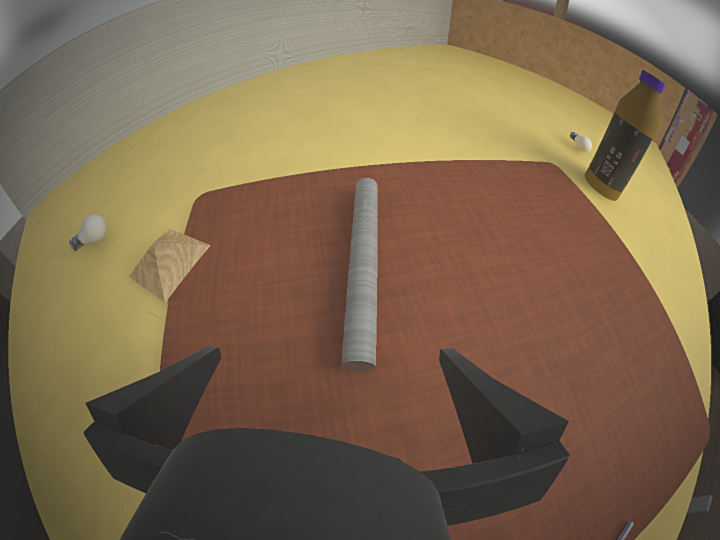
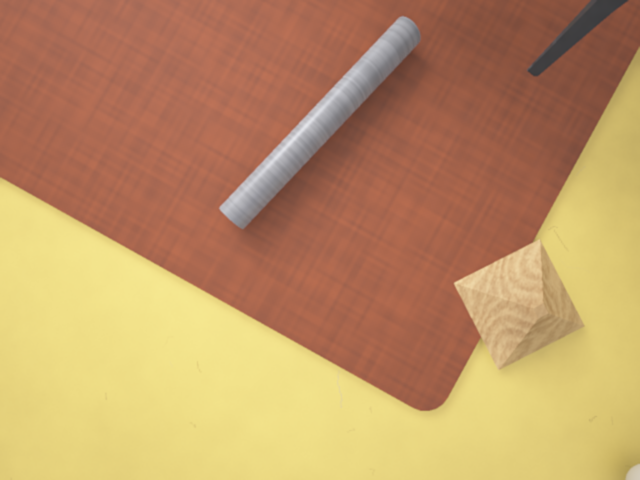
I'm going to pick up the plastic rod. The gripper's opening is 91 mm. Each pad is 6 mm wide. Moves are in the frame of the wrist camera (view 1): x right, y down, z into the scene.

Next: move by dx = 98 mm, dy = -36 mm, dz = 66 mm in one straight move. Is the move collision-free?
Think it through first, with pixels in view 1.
Path of the gripper's tip: [325, 357] to [488, 267]
Height above the table: 34 mm to 4 mm
After 70 mm, a finger hits the plastic rod at [352, 304].
Answer: No.

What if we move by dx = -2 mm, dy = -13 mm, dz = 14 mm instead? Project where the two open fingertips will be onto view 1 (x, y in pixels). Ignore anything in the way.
[228, 317] and [428, 318]

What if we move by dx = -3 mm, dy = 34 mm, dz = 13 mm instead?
[234, 408] and [421, 413]

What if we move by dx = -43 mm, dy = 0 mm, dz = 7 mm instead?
[156, 339] and [334, 351]

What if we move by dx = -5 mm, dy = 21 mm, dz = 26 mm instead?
[238, 376] and [414, 379]

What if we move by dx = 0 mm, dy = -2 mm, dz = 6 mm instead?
[225, 345] and [436, 347]
